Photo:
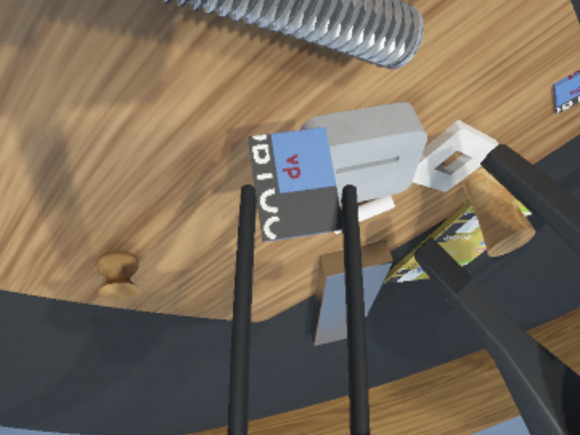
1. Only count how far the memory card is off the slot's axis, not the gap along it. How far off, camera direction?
38 mm too close to the camera.
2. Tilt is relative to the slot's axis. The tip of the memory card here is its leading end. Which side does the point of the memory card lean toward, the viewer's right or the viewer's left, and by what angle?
The viewer's right, 9°
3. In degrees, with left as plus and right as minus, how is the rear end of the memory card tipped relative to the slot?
+9°
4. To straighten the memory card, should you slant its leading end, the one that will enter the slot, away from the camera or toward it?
away
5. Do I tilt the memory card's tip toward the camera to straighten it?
No.
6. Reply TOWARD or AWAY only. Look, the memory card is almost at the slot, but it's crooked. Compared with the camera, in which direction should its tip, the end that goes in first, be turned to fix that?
AWAY
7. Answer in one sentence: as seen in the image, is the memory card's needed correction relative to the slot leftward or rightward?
Its needed correction is rightward.
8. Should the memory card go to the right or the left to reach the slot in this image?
The right
